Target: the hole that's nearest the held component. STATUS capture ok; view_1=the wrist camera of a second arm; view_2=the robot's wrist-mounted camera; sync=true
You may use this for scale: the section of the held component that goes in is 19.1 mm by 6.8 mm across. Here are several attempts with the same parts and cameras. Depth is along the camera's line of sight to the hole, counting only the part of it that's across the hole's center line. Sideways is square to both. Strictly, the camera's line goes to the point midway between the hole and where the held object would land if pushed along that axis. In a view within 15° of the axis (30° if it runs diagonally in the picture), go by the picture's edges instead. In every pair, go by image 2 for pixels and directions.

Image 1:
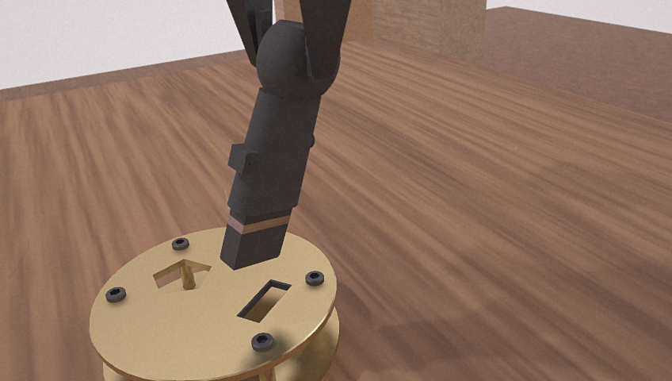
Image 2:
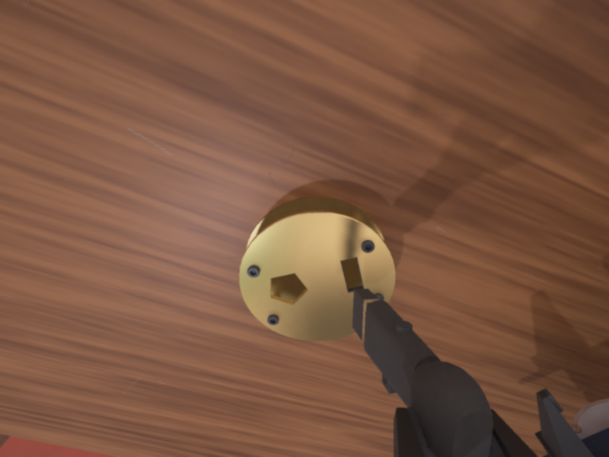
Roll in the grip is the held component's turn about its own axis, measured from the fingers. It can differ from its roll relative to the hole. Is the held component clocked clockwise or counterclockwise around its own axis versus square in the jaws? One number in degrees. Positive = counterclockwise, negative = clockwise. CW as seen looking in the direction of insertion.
0

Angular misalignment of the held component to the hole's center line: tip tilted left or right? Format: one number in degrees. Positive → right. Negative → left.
-15
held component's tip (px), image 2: (359, 307)
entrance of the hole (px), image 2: (352, 275)
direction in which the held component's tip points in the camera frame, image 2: [-0.19, -0.18, 0.96]
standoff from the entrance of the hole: 19.6 mm

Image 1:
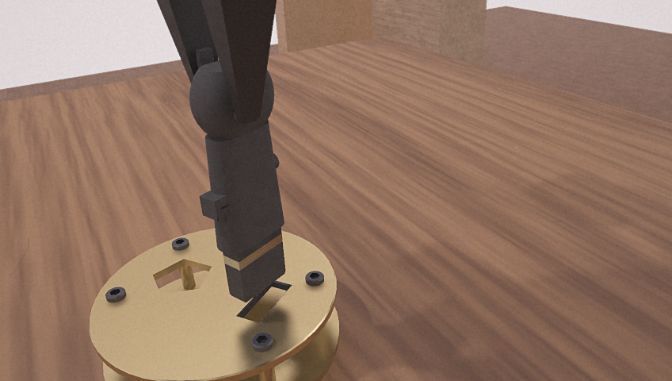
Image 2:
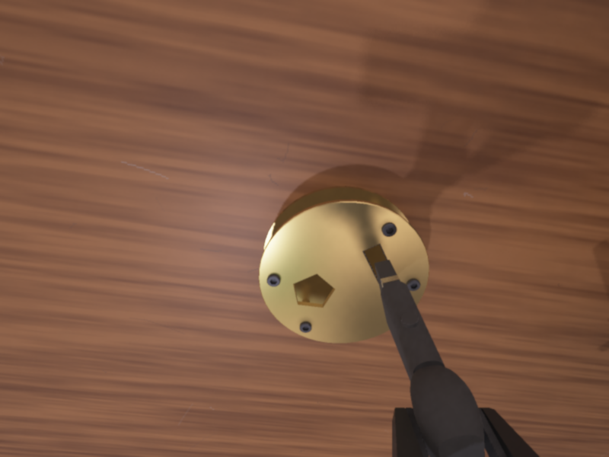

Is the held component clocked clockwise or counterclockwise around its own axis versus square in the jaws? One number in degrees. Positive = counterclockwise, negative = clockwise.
16

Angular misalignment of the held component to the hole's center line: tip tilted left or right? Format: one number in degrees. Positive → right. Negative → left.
0
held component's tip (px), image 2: (384, 277)
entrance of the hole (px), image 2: (379, 264)
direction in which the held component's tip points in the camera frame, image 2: [-0.01, -0.43, 0.90]
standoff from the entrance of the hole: 8.0 mm
